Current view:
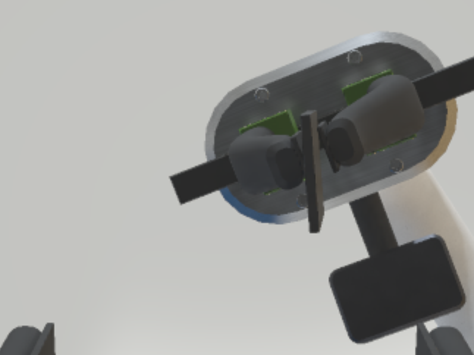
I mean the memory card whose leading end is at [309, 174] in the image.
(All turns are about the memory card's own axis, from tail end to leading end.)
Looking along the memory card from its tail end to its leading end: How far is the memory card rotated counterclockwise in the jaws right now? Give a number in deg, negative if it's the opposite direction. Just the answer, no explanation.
+17

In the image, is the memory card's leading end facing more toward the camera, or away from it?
toward

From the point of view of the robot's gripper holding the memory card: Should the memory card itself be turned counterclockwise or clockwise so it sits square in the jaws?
clockwise
